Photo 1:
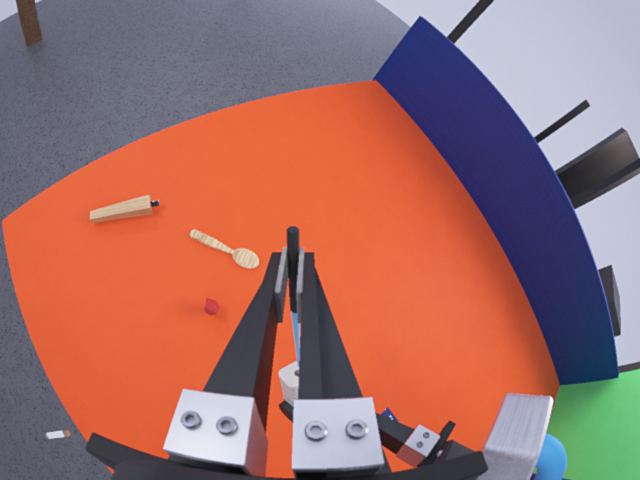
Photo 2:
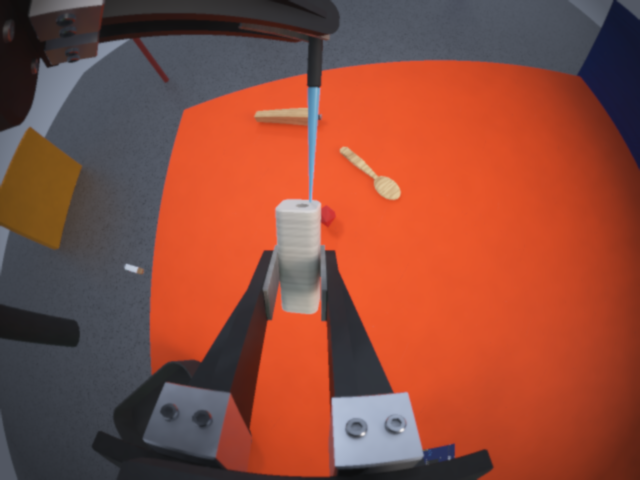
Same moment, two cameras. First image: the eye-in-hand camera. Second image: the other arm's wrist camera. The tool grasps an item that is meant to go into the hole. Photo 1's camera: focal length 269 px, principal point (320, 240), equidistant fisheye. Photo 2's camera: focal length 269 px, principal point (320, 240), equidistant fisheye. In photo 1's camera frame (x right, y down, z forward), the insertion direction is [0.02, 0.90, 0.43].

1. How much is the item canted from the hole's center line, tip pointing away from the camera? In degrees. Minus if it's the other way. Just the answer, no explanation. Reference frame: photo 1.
+1
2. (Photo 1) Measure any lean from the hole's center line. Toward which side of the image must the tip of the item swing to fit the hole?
Right
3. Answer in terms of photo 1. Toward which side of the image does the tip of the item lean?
Left
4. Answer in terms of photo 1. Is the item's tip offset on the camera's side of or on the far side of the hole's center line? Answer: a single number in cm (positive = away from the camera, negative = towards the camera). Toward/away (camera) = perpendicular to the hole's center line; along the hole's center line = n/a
+0.53
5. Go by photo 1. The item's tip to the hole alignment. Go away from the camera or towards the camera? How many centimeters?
towards, 0.53 cm
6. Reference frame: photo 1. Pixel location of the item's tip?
(298, 366)
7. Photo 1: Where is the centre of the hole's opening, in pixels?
(298, 373)
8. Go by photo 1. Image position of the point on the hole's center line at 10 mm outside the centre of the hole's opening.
(297, 363)
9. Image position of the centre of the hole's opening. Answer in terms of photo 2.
(302, 205)
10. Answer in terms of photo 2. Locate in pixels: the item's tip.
(310, 202)
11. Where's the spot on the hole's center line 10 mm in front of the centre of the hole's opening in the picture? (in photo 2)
(301, 183)
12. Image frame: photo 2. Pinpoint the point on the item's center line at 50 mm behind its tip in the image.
(313, 88)
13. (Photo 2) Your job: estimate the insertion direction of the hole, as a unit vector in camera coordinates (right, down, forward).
[-0.01, 0.91, 0.41]
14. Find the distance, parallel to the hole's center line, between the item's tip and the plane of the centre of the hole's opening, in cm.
0.04 cm
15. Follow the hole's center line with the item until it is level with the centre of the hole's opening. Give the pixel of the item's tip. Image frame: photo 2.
(310, 203)
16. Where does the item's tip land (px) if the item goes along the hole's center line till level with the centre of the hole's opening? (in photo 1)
(298, 366)
